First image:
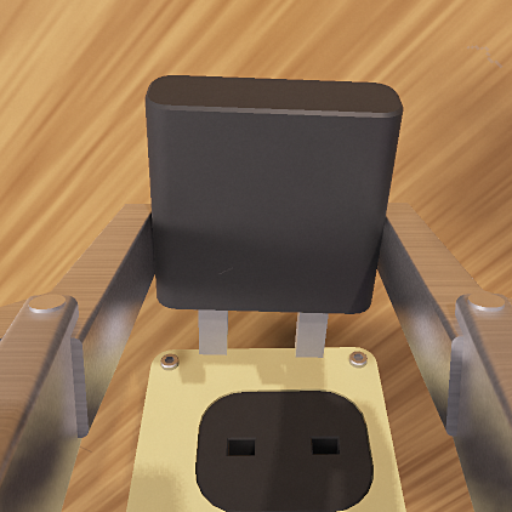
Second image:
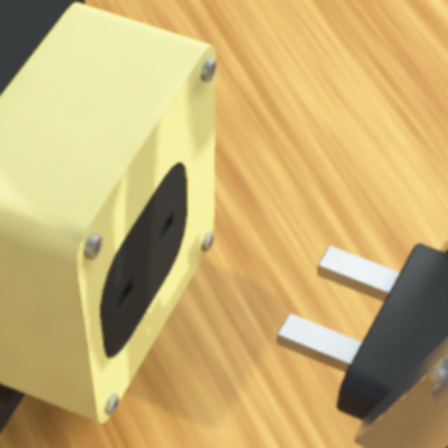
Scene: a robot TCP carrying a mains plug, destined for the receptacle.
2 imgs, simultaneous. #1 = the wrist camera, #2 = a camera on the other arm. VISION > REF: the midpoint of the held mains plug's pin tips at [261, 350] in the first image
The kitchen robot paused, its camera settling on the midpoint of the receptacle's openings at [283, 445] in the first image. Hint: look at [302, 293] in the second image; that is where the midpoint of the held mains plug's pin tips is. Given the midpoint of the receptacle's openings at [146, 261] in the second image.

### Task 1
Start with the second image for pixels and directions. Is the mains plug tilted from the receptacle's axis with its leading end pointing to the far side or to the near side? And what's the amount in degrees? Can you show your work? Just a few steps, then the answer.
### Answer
If it were straight, the mains plug would be seen about 80° from end-on
It's seen about 78° from end-on
Its tail end leans 80 - 78 = 2° to the near side, so its leading end points to the far side
Answer: far side, 2 degrees
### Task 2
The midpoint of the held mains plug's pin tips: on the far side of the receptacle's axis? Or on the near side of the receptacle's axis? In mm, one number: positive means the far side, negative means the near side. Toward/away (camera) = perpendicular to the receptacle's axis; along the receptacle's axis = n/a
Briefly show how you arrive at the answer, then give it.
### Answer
The second image: leading end at [302, 293], receptacle at [146, 261]
The first image: leading end at [261, 350], receptacle at [283, 445]
Let g be the gap along the axis, d the offset away from the second image's camera, and s the offset downward in the second image
s ≈ -5.1 mm
In the second image it looks 35.5 mm out along the axis: 0.95 g + 0.3 d = 35.5
In the first image it looks -5.5 mm across the axis (right is positive): -0.63 d + 0.78 s = -5.5
Solving: g = 36.6 mm, d = 2.4 mm
Answer: +2.4
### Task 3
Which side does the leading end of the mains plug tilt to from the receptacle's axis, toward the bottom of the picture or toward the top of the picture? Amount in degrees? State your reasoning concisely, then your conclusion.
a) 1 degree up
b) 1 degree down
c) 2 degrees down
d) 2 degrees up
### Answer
Leading end at [302, 293]
30 mm back along its center line: [426, 343]
If it were straight, that would be at [428, 338]
The difference has a component of 4.9 px toward the bottom of the picture
At about 4.55 px/mm, that's 4.9 / 4.55 = 1.1 mm
Its tail end leans asin(1.1 / 30) = 2° that way, so its leading end points toward the top of the picture
Answer: d
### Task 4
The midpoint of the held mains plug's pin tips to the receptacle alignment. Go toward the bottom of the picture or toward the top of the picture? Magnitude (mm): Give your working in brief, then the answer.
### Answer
Leading end at [302, 293], receptacle at [146, 261]
Gap along the axis ≈ 36.5 mm
Pushed straight in, it lands at [156, 241]
Its miss has a component of 22.2 px toward the top of the picture
Scale that way ≈ 4.34 px/mm
Offset = 22.2 / 4.34 = 5.1 mm
Answer: down, 5.1 mm
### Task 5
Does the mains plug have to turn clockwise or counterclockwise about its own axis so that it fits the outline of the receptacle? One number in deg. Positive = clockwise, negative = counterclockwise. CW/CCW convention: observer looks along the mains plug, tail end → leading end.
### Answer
-1
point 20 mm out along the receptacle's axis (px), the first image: [284, 394]
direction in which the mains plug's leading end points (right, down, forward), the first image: [-0.04, 0.85, 0.52]
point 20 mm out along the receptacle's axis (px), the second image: [225, 290]
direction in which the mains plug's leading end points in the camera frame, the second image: [-0.89, -0.39, 0.23]
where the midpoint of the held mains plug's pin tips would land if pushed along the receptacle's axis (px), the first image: [262, 449]
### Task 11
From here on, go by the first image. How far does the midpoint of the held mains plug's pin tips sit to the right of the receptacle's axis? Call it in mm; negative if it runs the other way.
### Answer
-5.6
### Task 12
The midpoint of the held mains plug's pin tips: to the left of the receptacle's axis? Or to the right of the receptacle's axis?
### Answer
left
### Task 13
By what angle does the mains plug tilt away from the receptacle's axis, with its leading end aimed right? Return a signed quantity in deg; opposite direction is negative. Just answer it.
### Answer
-2
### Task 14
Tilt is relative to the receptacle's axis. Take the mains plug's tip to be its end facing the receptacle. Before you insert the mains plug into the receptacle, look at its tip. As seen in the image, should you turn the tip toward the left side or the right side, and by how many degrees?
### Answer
The right side, 2 degrees
